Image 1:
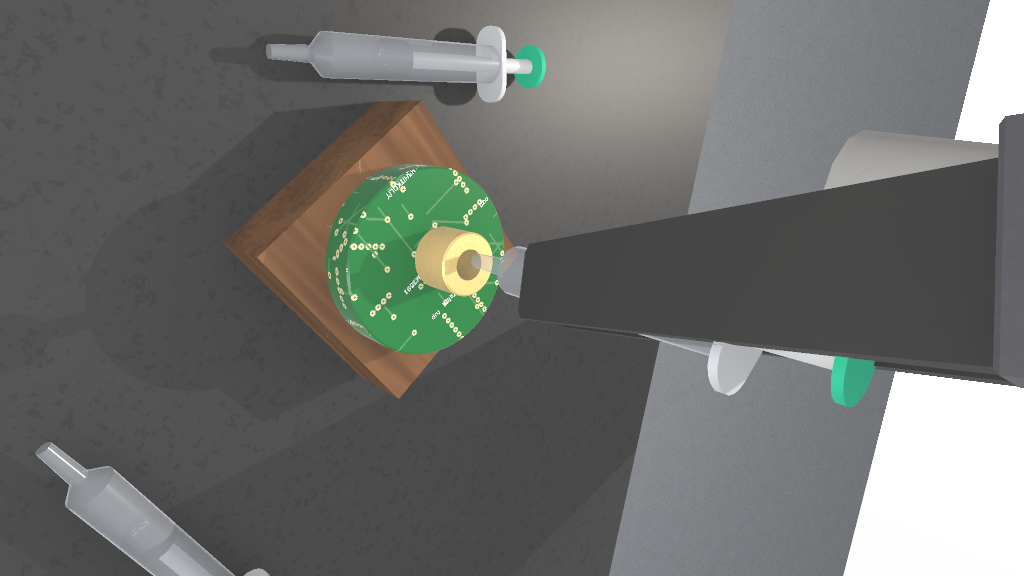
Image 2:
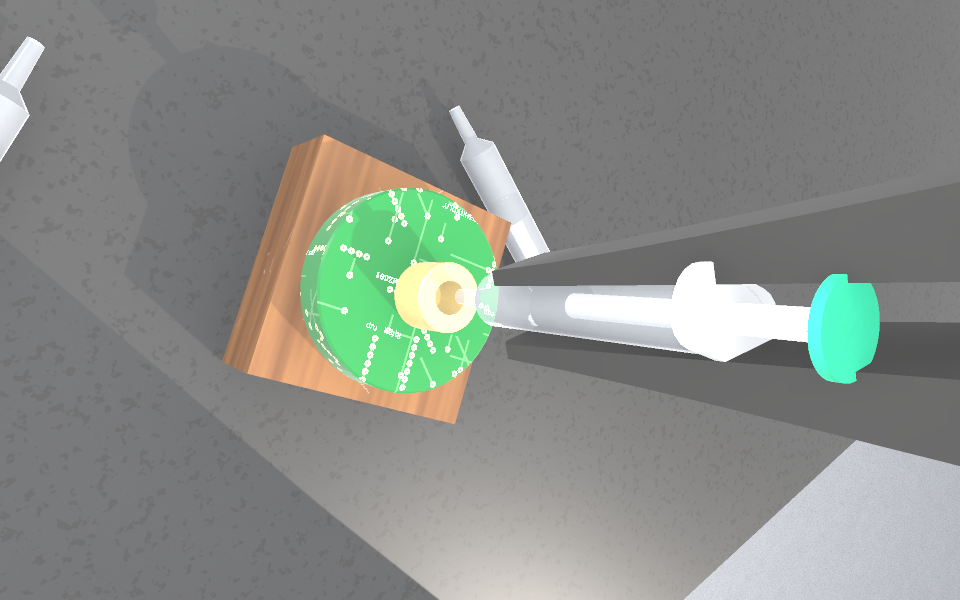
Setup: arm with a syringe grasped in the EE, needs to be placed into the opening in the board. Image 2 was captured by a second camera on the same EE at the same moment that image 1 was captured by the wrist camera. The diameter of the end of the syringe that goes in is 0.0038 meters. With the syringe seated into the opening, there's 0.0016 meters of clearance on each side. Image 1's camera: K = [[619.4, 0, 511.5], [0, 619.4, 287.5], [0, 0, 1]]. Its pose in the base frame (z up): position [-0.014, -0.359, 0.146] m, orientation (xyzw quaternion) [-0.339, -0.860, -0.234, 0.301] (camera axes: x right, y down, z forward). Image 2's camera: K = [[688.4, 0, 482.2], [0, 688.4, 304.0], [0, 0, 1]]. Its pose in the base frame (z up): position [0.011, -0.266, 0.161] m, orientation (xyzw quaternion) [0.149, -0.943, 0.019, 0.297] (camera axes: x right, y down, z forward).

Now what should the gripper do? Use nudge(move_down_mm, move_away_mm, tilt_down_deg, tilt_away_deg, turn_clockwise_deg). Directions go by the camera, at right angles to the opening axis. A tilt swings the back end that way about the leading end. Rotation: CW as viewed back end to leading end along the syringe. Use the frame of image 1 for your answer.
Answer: nudge(1.4, 0.0, 0, 0, 0)
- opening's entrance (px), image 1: [469, 264]
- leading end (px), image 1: [476, 260]
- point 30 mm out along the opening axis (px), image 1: [569, 292]
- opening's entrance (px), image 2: [450, 297]
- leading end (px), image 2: [461, 296]
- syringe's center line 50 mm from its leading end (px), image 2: [649, 311]
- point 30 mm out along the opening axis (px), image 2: [543, 305]
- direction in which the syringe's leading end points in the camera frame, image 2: [-0.56, -0.05, 0.82]
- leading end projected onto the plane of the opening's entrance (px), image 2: [455, 296]
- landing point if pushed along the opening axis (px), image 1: [470, 258]
